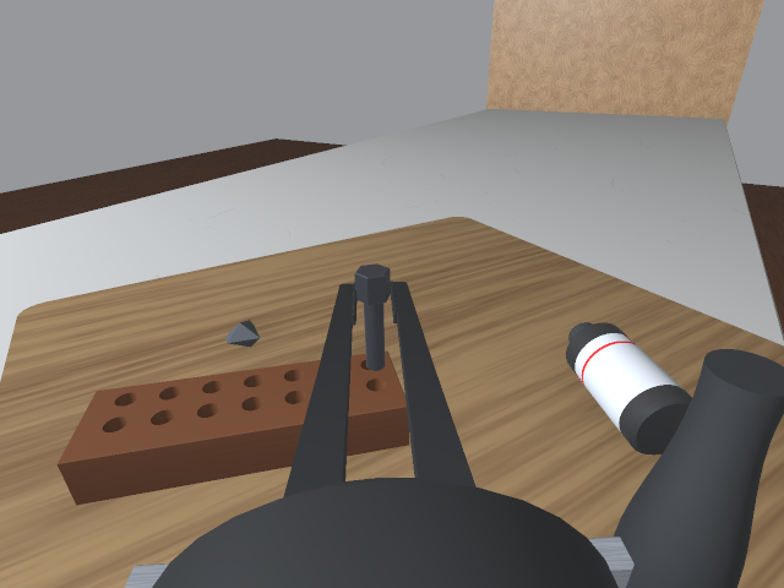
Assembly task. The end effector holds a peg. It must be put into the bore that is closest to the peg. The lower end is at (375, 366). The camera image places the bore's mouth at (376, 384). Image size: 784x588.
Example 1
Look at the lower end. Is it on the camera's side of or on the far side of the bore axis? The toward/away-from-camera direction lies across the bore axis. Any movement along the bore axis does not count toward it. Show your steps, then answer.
Lower end at (375, 366), bore at (376, 384)
Gap along the axis ≈ 7.6 mm
Pushed straight in, it lands at (376, 380)
Its miss has a component of 4.3 px away from the camera
Scale that way ≈ 1.38 px/mm
Offset = 4.3 / 1.38 = 3.1 mm
Final answer: far side
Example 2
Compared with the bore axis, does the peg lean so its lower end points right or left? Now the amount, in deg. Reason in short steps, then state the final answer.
Lower end at (375, 366)
30 mm back along its center line: (373, 308)
If it were straight, that would be at (373, 308)
The difference has a component of 0.0 px left
At about 2.4 px/mm, that's 0.0 / 2.4 = 0.0 mm
Its back end leans asin(0.0 / 30) = 0° that way
Final answer: 0°
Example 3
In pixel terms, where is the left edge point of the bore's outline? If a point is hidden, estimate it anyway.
(366, 385)
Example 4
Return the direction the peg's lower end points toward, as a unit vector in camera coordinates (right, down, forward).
[0.01, 0.89, 0.45]
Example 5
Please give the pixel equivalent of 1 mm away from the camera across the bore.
1.4
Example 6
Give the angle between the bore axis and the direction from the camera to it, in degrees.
52
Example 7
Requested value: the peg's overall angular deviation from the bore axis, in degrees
0
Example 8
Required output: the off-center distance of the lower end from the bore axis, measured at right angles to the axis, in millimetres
3.1
